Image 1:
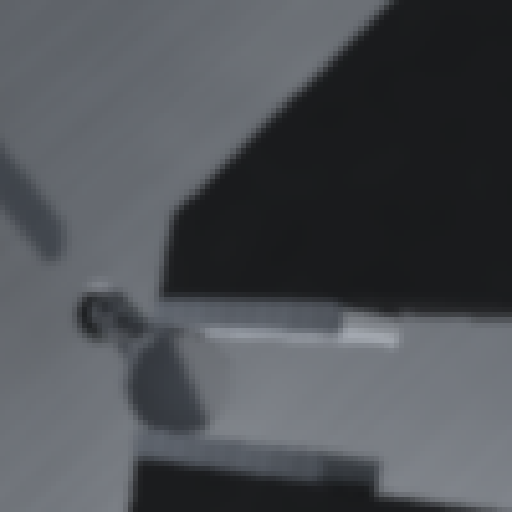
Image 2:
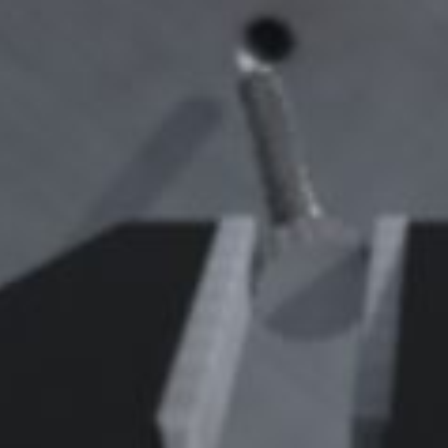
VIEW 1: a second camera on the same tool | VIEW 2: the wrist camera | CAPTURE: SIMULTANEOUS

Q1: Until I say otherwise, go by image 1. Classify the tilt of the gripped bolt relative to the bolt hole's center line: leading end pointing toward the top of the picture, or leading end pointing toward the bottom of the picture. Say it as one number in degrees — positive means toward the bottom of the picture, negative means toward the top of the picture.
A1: -12

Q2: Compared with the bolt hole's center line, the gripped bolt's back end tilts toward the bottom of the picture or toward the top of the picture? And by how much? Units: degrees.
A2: Down, 12°

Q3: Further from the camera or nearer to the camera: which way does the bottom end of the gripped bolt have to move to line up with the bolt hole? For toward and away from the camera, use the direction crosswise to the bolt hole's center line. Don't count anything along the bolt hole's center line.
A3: Further

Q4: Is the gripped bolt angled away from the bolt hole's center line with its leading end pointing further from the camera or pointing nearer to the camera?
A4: Further

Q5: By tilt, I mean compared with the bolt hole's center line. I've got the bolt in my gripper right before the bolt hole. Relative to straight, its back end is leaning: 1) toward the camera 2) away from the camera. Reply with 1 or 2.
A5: 1
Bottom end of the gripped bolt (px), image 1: (109, 309)
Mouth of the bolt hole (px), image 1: (101, 312)
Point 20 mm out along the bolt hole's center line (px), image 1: (230, 316)
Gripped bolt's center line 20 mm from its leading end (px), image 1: (170, 374)
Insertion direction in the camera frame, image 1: [-0.42, -0.03, 0.91]
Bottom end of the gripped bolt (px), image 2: (258, 85)
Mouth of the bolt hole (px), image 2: (266, 44)
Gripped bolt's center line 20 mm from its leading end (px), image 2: (308, 263)
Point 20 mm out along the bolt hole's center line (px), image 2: (229, 150)
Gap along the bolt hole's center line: 4.3 mm
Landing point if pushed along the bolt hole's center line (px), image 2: (265, 64)
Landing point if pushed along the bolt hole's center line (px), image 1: (84, 308)

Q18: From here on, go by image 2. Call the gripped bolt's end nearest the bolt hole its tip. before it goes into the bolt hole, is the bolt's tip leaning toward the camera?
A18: yes
